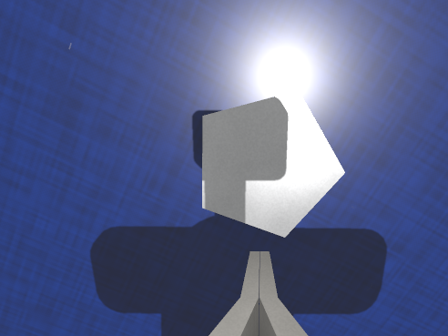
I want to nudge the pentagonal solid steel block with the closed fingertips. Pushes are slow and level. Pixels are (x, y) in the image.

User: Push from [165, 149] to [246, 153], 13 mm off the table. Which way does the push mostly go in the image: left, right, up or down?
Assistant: right

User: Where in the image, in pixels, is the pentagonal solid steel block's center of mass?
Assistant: [265, 158]

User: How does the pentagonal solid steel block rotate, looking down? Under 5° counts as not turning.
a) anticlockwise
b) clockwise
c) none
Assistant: c
